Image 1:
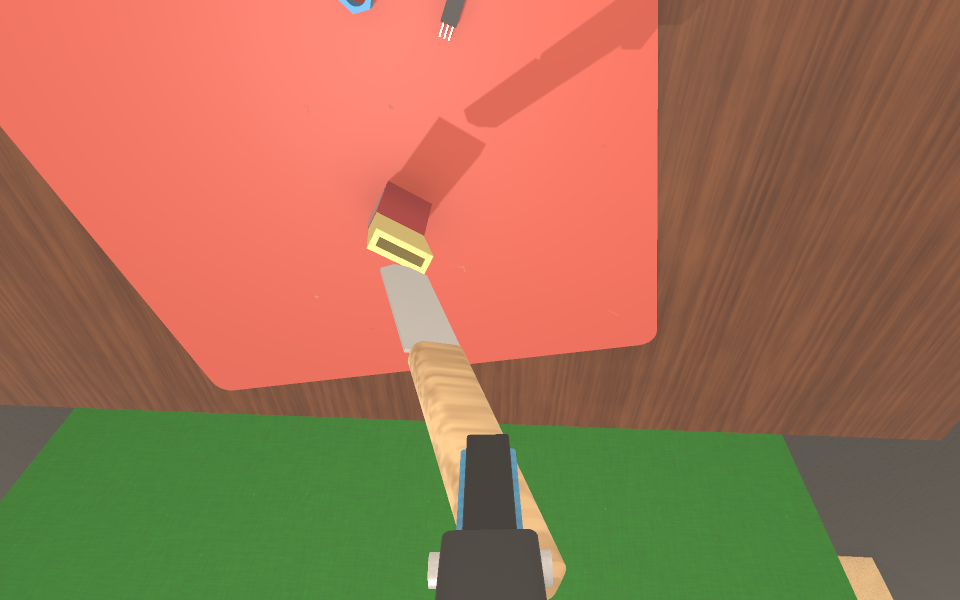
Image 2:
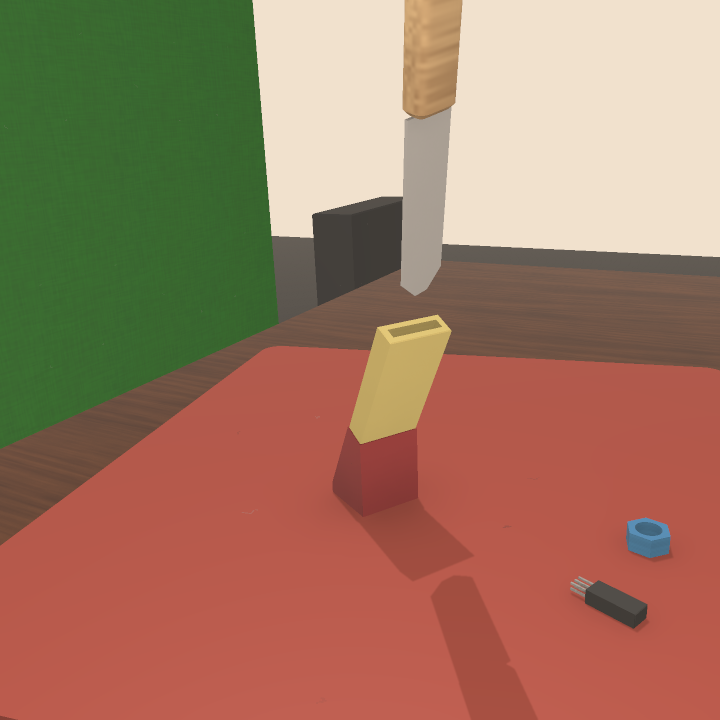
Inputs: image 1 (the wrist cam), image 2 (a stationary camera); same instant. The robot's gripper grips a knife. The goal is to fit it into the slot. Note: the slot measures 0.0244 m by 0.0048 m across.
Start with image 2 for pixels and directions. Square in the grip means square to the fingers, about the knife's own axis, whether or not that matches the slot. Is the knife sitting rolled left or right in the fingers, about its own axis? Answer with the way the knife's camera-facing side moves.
Left
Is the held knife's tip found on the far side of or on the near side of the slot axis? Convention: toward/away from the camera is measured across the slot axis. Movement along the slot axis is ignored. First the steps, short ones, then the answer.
Tip at (420, 292), slot at (415, 328)
Gap along the axis ≈ 16.8 mm
Pushed straight in, it lands at (410, 324)
Its miss has a component of 2.2 px to the far side
Scale that way ≈ 1.48 px/mm
Offset = 2.2 / 1.48 = 1.5 mm
So: Far side
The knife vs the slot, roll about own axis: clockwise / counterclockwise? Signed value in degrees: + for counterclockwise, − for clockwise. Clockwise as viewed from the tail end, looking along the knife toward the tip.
13
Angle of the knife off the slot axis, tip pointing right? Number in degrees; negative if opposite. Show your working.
Tip at (420, 292)
50 mm back along its center line: (425, 177)
If it were straight, that would be at (455, 180)
The difference has a component of 29.8 px left
At about 2.84 px/mm, that's 29.8 / 2.84 = 10.5 mm
Its tail end leans asin(10.5 / 50) = 12° that way, so its tip points right
So: 12
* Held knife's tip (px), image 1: (401, 266)
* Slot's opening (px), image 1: (400, 252)
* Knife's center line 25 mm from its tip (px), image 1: (410, 290)
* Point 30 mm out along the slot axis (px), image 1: (403, 266)
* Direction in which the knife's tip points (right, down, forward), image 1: [-0.29, -0.45, 0.84]
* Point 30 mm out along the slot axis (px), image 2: (434, 269)
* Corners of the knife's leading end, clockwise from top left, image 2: (413, 295), (425, 288), (426, 289), (415, 296)
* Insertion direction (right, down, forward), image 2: [-0.20, 0.72, 0.66]
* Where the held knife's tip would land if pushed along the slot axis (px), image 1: (399, 258)
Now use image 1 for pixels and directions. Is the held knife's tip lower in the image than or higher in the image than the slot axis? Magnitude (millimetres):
Lower, 2.9 mm
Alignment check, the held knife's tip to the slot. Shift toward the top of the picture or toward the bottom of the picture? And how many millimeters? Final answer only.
Up, 2.9 mm
